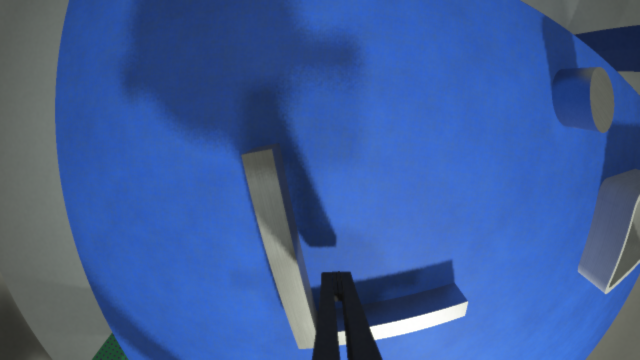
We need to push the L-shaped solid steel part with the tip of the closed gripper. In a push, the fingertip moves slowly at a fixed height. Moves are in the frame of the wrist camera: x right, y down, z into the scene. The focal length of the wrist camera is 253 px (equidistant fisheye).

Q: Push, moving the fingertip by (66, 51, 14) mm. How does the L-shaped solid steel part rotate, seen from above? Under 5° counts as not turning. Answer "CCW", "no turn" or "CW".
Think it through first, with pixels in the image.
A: The push goes from (335, 275) to (422, 324).
In the image, it goes mostly right.
The center of mass is at (339, 291).
The push's line passes above the center of mass.
Pushing right, above the center of mass, turns it clockwise.
Answer: CW

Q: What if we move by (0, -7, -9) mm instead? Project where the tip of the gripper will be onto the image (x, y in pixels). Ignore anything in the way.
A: (337, 270)

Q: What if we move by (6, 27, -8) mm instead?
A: (345, 319)

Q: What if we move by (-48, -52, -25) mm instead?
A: (238, 188)

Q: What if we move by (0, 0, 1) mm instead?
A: (335, 274)

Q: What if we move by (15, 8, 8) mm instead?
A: (359, 281)
